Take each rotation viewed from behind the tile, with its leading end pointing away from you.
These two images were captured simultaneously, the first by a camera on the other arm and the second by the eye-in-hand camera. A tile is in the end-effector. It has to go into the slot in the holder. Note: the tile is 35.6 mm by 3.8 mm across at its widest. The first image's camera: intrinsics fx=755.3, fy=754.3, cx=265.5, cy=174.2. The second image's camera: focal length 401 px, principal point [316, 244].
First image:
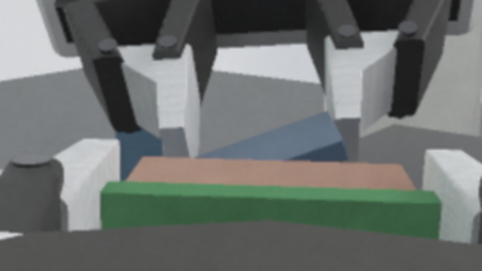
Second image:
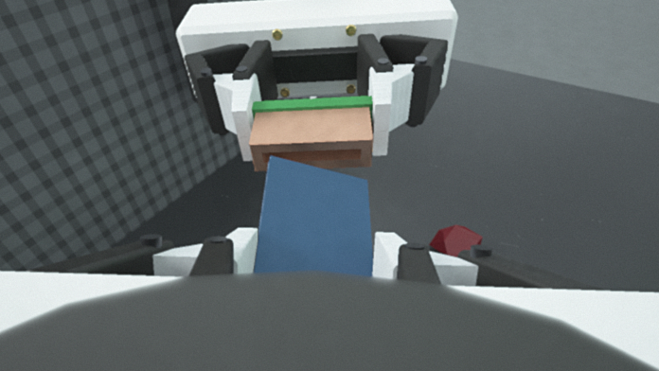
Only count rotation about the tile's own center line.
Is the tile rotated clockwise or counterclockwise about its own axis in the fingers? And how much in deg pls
16.2° clockwise
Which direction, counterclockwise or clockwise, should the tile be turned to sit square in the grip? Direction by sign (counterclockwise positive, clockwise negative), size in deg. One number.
16.2
